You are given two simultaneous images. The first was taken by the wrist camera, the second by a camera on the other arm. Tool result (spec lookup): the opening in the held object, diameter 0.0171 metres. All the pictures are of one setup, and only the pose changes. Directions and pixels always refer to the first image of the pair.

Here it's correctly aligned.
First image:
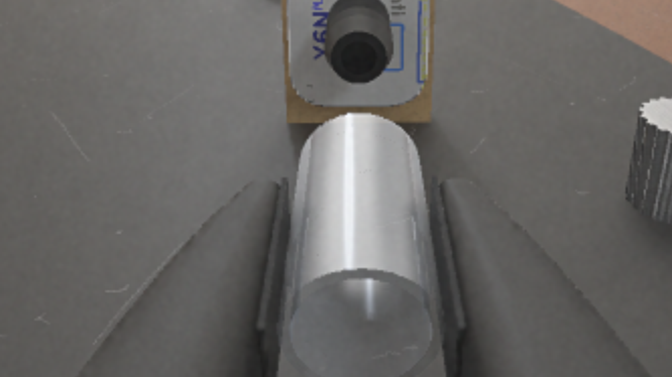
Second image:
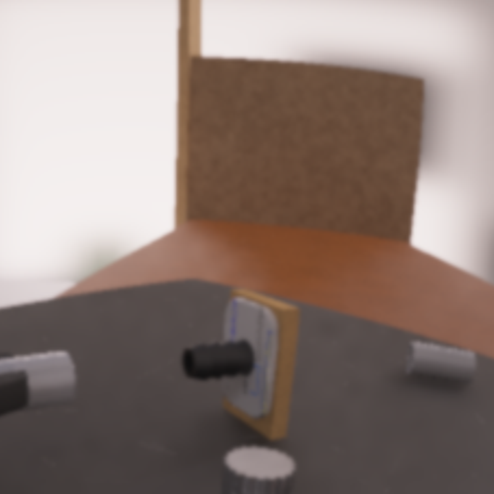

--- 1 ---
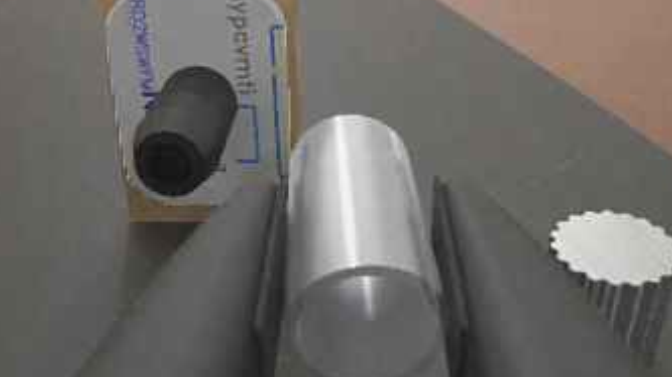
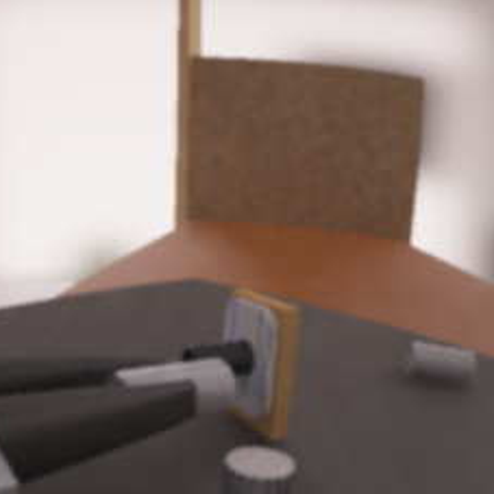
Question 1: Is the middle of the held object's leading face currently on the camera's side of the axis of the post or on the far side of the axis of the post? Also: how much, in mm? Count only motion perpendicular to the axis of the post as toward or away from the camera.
Camera's side, 9.8 mm
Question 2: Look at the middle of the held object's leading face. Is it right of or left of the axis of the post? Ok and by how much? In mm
Right, 30.1 mm
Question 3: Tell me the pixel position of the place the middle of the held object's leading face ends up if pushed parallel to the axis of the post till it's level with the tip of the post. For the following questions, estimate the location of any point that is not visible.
x=349, y=159

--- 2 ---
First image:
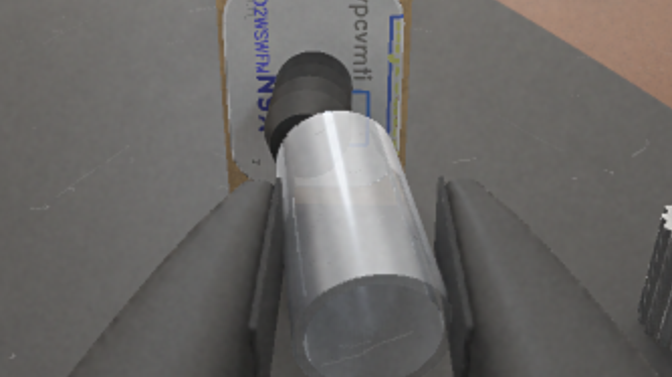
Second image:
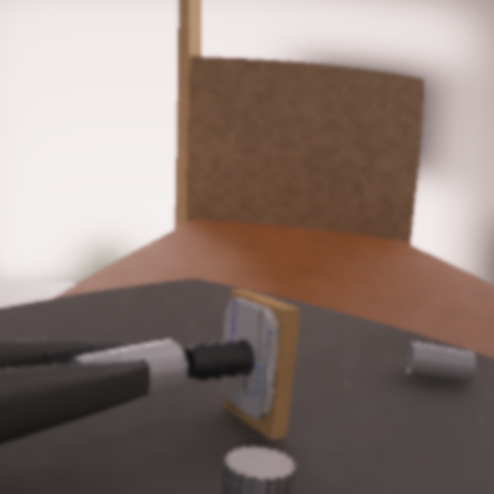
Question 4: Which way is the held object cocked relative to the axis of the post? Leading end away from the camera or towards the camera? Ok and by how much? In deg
Towards, 1°
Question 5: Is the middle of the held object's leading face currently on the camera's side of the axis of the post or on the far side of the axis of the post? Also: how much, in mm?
Camera's side, 2.6 mm
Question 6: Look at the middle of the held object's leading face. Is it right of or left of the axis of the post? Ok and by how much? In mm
Right, 5.5 mm
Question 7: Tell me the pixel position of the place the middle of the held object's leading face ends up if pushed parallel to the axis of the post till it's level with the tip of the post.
x=337, y=136

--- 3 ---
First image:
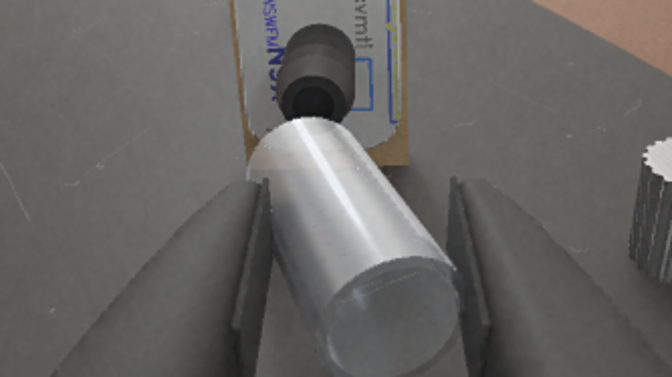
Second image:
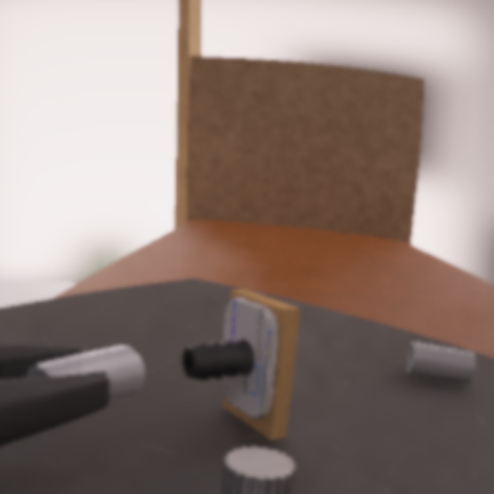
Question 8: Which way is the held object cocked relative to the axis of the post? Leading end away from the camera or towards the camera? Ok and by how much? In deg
Away, 4°
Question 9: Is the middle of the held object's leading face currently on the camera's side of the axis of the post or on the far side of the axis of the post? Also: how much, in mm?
0.0 mm
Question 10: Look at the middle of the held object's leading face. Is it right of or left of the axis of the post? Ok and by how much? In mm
0.0 mm
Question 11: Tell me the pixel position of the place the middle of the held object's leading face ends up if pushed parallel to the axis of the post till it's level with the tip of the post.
x=313, y=105
